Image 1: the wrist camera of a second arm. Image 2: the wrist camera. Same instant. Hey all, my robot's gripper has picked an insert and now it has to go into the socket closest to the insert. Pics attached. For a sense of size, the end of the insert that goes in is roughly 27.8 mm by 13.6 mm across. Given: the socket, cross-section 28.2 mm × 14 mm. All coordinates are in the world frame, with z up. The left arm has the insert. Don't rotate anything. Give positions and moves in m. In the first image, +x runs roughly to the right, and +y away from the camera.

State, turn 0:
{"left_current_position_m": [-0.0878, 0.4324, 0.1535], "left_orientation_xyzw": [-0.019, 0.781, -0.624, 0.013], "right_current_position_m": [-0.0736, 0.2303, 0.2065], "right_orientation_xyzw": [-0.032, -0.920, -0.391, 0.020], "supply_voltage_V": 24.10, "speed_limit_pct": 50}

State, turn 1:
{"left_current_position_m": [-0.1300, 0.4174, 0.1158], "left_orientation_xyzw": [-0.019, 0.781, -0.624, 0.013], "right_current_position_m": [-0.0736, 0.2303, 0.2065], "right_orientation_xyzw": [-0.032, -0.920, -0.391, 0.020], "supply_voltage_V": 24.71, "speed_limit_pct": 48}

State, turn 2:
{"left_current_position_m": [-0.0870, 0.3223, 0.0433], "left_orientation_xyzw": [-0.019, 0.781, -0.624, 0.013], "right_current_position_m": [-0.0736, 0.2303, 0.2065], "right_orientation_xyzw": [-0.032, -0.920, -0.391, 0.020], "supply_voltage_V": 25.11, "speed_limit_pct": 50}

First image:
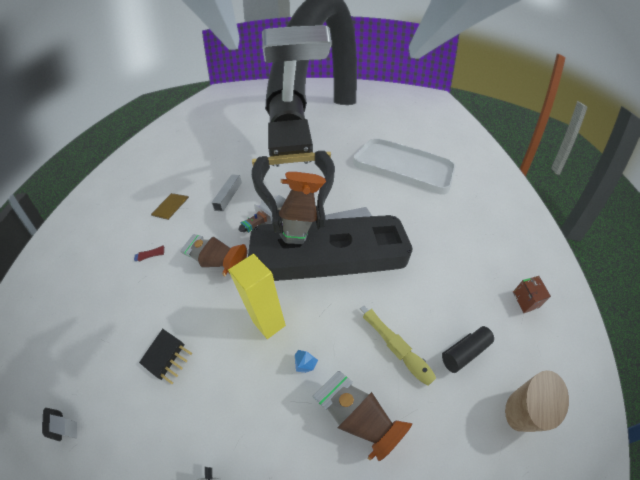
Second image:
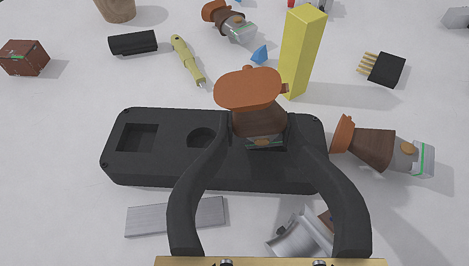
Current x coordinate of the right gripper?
-0.0736
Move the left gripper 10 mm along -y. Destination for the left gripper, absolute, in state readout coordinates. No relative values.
[-0.0870, 0.3123, 0.0433]
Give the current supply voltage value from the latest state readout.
25.11 V
